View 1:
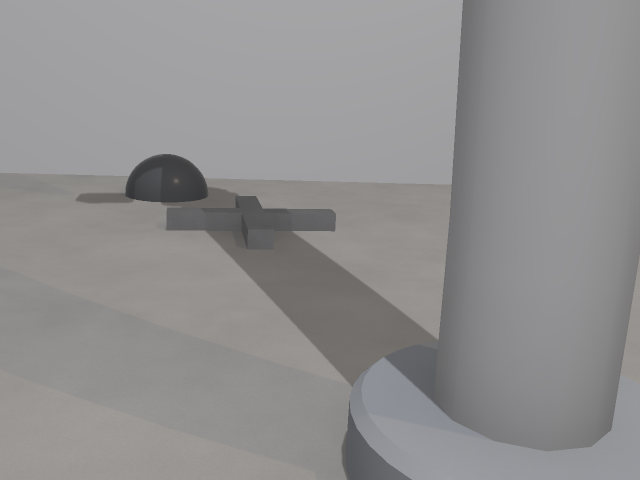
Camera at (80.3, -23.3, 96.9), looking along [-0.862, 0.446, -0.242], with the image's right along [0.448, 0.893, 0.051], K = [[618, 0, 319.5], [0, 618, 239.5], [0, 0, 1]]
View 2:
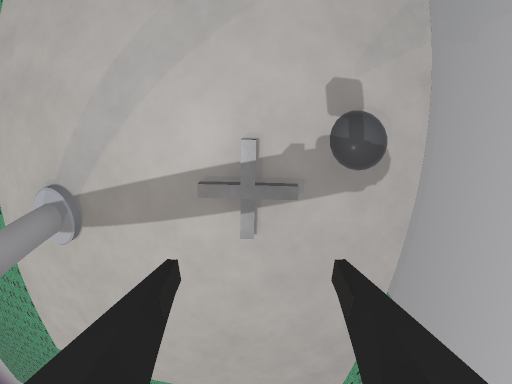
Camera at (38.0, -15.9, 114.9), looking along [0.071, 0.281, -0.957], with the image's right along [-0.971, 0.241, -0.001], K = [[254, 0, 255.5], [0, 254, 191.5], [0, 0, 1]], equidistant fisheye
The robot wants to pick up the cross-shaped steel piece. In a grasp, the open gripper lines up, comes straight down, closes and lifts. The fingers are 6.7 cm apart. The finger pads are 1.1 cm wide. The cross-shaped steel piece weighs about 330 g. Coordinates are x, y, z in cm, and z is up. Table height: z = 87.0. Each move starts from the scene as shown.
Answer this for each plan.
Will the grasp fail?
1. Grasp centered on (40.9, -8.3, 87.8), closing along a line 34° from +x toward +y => No
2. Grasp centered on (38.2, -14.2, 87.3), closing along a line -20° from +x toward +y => Yes
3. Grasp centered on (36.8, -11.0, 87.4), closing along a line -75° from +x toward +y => Yes
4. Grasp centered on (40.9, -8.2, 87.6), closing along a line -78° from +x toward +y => No
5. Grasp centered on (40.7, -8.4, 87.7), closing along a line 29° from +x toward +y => No
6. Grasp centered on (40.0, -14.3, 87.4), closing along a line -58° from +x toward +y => Yes
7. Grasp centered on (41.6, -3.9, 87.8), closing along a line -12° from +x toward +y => No
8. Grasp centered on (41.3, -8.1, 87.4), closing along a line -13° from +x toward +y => Yes
